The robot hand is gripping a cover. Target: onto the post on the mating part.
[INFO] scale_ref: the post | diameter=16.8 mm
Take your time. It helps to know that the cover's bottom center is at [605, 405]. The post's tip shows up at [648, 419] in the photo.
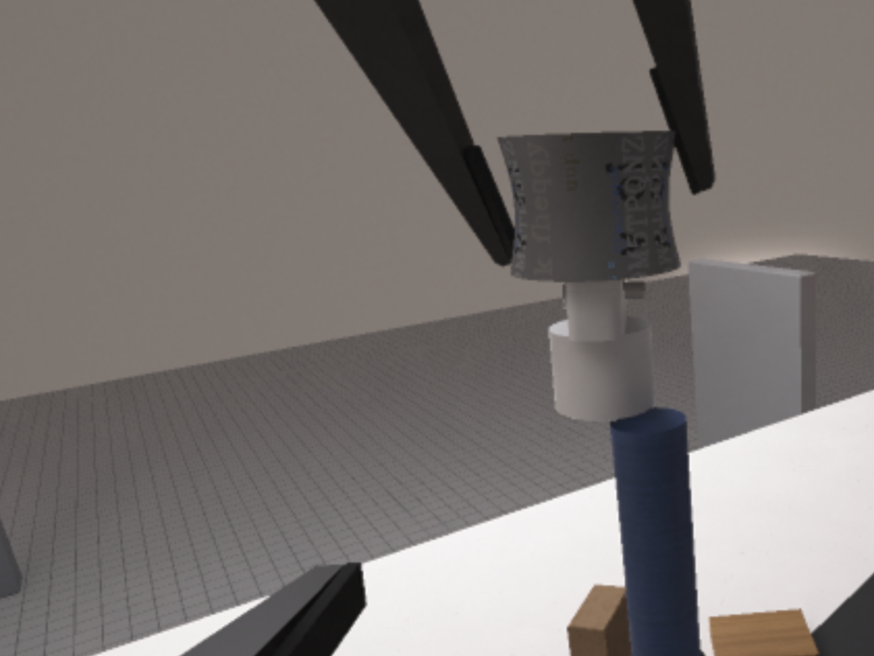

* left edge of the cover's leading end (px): [555, 408]
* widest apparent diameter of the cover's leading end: 98 px
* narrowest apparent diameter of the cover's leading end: 30 px
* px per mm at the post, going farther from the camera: 1.5
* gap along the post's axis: 0.0014 m
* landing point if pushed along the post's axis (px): [605, 411]

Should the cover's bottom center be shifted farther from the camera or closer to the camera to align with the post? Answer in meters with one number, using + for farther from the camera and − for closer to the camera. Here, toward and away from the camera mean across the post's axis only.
-0.0085

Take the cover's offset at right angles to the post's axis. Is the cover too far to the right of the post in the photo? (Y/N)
N

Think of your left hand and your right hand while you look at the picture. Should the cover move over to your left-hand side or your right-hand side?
It should move over to the right-hand side.

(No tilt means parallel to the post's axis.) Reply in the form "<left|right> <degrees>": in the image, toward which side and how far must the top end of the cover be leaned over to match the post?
left 2

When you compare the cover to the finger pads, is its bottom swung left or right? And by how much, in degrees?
18° left
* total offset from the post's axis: 0.0125 m
